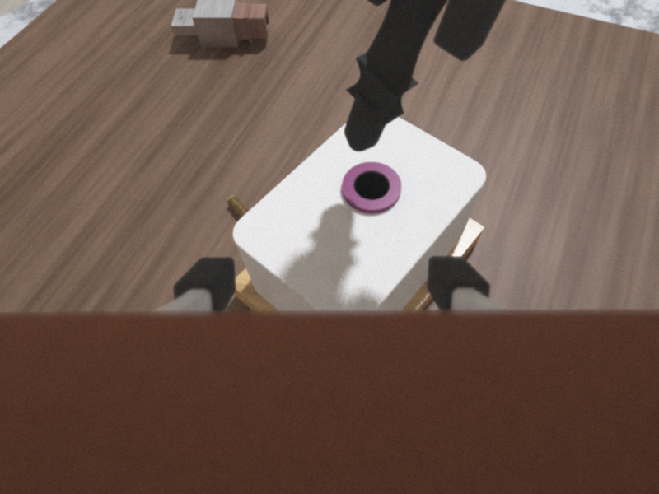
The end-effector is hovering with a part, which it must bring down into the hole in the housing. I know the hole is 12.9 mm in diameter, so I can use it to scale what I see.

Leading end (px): [357, 144]
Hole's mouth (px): [371, 185]
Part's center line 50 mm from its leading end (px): [407, 22]
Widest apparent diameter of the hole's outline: 34 px
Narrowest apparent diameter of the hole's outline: 27 px
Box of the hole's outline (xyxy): [354, 171, 388, 198]
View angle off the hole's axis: 37°
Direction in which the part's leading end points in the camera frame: [-0.19, 0.41, 0.89]
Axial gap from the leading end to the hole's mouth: 20.6 mm
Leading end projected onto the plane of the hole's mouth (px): [356, 180]
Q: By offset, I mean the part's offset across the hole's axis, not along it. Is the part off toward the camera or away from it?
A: away
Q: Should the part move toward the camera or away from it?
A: toward
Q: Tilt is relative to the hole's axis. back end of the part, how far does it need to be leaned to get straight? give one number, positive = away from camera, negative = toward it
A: +3°
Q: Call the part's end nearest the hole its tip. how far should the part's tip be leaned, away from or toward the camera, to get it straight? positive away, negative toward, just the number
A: -3°
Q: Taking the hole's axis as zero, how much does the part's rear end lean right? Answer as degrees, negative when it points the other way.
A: 13
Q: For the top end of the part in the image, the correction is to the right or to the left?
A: left
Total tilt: 14°
